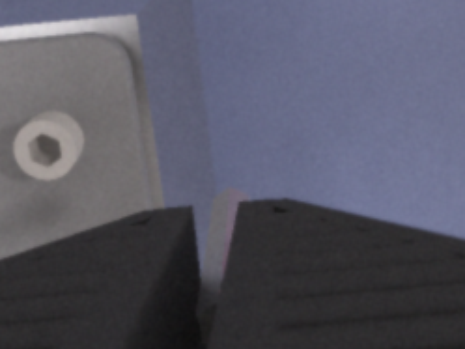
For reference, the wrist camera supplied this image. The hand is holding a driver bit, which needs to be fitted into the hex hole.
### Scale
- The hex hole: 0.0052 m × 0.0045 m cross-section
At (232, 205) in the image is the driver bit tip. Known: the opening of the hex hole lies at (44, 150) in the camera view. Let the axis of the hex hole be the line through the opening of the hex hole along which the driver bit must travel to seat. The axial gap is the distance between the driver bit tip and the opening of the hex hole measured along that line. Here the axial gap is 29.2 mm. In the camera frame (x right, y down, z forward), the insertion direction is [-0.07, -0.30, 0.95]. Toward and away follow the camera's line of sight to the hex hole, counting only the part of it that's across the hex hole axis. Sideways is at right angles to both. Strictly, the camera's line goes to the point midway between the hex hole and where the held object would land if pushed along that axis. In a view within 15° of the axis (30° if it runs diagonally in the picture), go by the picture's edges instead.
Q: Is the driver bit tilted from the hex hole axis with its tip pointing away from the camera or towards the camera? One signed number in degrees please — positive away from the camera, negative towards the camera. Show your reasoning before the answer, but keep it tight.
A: If it were straight, the driver bit would be seen about 17° from end-on
It's seen about 17° from end-on
Its tail end leans 17 - 17 = 0°
So: 0

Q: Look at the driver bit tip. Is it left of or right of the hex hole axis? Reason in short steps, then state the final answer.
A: Tip at (232, 205), hex hole at (44, 150)
Gap along the axis ≈ 29.2 mm
Pushed straight in, it lands at (236, 145)
Its miss has a component of 172.0 px right
Scale that way ≈ 7.04 px/mm
Offset = 172.0 / 7.04 = 24.4 mm
So: right

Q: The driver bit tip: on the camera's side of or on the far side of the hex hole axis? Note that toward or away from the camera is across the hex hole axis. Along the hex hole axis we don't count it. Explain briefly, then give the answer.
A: Tip at (232, 205), hex hole at (44, 150)
Gap along the axis ≈ 29.2 mm
Pushed straight in, it lands at (236, 145)
Its miss has a component of 84.2 px towards the camera
Scale that way ≈ 6.66 px/mm
Offset = 84.2 / 6.66 = 12.6 mm
So: camera's side

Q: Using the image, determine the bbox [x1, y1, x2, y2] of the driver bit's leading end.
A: [213, 187, 250, 223]

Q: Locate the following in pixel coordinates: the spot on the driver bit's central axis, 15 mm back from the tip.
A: (228, 249)
